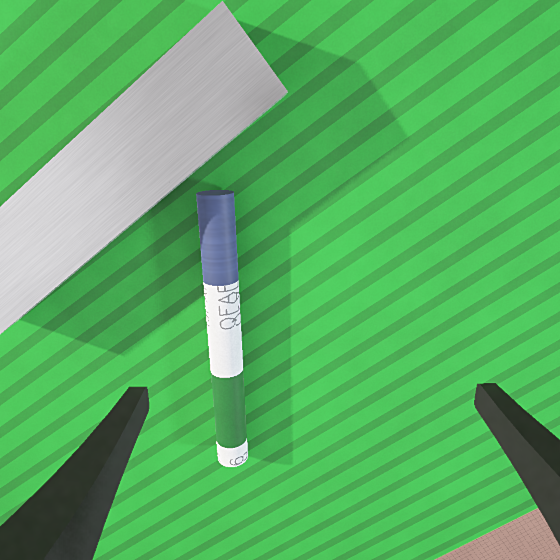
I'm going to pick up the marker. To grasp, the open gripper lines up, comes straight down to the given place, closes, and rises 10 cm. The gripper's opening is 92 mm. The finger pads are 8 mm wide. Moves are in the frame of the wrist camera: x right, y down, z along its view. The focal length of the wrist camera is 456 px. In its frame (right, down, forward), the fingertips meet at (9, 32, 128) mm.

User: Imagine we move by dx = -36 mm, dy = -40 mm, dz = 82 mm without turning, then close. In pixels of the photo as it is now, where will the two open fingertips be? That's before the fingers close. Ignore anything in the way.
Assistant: (121, 263) and (321, 262)

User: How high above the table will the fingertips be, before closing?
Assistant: 6 mm

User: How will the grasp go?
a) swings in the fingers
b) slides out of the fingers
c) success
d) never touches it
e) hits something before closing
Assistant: c

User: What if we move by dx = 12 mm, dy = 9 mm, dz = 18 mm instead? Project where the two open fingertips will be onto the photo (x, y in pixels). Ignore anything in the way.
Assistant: (203, 409) and (490, 406)

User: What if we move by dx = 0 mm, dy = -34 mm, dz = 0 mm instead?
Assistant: (148, 274) and (475, 272)

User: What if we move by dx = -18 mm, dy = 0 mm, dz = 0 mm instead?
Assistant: (84, 395) and (411, 392)

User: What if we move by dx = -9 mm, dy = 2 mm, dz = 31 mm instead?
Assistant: (149, 380) and (412, 377)

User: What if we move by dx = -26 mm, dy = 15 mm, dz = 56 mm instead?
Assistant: (124, 398) and (353, 396)

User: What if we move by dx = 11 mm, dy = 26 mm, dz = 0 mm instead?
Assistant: (187, 490) and (514, 486)
